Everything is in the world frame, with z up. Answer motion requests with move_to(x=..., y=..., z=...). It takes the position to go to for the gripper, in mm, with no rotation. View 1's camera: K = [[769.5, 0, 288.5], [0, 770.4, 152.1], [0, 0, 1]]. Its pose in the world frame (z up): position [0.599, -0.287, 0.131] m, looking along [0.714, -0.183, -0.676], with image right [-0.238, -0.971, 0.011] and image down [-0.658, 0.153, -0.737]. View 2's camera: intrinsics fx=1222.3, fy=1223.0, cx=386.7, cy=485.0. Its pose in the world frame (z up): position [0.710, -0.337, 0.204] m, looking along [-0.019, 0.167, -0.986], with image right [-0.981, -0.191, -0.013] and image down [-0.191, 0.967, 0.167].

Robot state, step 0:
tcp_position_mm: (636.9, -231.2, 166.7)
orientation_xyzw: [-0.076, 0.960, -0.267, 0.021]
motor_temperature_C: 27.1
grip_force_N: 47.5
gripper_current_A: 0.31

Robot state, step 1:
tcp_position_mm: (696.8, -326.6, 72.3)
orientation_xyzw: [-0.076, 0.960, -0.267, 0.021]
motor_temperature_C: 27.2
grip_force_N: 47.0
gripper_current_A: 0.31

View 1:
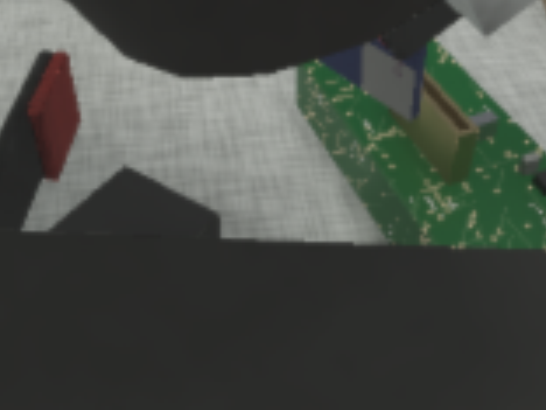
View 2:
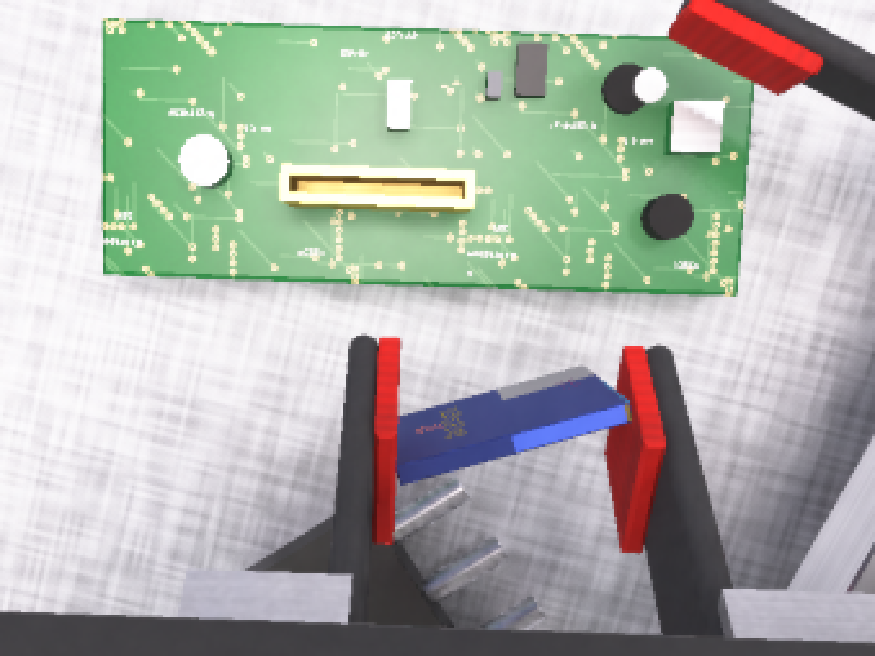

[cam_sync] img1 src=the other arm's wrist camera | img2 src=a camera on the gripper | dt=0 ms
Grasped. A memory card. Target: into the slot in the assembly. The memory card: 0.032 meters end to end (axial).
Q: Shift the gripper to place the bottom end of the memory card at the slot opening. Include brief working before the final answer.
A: Now at (696.8, -326.6, 72.3)
Move by (19.6, -24.1, -21.3)
x: 696.8 + 19.6 = 716.4
y: -326.6 - 24.1 = -350.7
z: 72.3 - 21.3 = 51.0
Final answer: move_to(x=716.4, y=-350.7, z=51.0)
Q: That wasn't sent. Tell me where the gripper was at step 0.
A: (636.9, -231.2, 166.7)
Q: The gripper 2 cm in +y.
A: move_to(x=696.8, y=-306.6, z=72.3)
